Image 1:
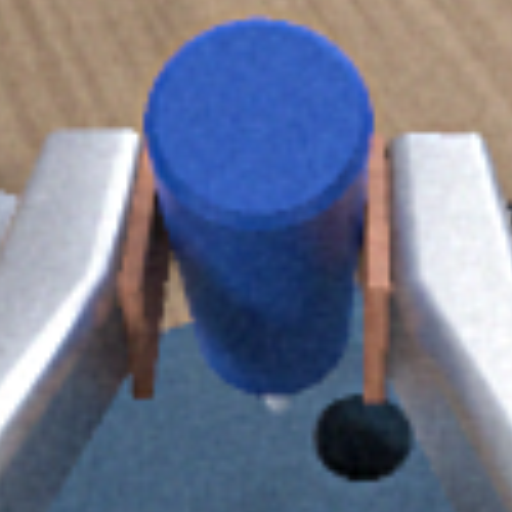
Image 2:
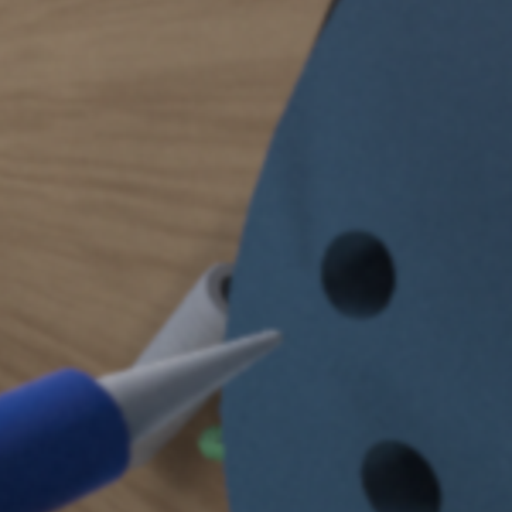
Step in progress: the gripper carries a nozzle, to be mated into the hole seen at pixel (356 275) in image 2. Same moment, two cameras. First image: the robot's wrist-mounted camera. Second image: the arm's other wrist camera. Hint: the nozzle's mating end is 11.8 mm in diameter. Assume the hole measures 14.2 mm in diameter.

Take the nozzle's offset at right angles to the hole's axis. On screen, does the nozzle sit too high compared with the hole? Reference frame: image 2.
No

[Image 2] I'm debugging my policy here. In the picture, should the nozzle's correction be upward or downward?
Upward

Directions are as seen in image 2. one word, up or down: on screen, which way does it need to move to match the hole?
up

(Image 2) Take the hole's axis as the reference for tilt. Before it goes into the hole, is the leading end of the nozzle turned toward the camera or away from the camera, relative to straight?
away

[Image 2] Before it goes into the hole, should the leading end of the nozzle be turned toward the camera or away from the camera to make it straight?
toward

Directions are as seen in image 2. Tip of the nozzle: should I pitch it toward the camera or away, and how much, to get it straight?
Toward, 12°

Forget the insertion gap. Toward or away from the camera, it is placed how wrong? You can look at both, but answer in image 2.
Too far away from the camera

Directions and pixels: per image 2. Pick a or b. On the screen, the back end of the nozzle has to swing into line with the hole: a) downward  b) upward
b

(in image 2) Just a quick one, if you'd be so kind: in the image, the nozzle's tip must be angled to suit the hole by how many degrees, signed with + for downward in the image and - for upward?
+11°
